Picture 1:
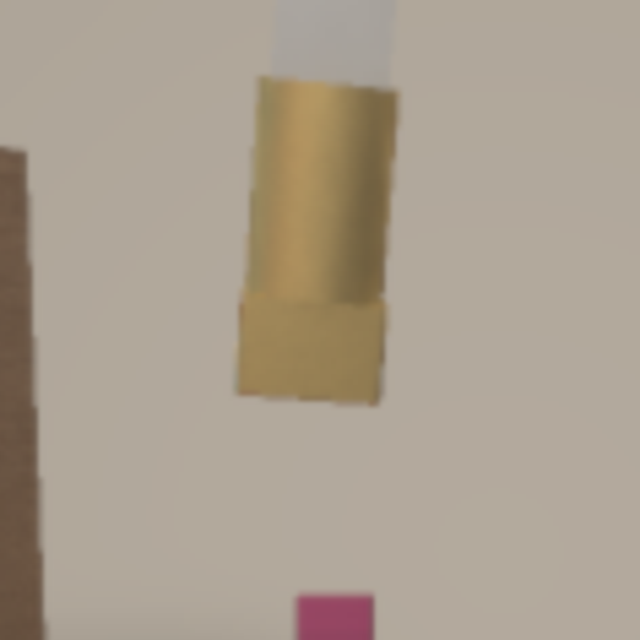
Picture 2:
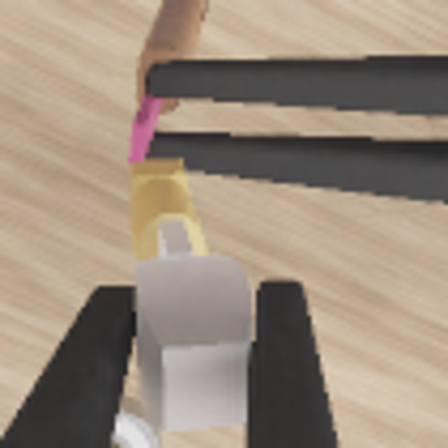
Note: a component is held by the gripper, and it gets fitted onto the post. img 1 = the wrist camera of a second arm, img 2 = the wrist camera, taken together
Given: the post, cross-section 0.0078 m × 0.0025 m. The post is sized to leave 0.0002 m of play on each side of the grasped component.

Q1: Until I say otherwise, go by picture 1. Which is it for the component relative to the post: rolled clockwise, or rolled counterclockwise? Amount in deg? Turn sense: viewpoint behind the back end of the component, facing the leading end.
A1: Counterclockwise, 7°
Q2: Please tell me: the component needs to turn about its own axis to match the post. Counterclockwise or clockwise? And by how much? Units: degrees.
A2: Clockwise, 7°
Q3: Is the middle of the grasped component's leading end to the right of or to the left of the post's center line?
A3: Left
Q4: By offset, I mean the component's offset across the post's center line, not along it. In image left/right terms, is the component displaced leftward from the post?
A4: Yes
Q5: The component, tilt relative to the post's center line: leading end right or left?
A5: Left
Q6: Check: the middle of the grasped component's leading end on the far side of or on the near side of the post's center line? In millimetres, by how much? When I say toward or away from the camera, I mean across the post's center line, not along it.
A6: Near side, 5.6 mm
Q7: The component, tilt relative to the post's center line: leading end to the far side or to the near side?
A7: Far side
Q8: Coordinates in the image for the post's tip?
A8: [335, 596]
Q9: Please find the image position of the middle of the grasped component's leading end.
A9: [306, 393]
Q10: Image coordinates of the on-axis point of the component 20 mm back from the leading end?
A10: [322, 187]
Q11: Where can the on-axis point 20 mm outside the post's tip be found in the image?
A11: [332, 400]
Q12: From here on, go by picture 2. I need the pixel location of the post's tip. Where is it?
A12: [137, 145]
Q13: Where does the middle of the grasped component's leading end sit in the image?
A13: [157, 200]
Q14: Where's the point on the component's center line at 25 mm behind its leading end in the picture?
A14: [169, 247]
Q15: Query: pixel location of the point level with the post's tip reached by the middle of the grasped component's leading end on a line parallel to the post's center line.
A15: [168, 159]
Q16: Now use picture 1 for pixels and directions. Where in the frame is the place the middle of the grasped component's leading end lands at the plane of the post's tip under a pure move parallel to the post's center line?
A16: [309, 602]
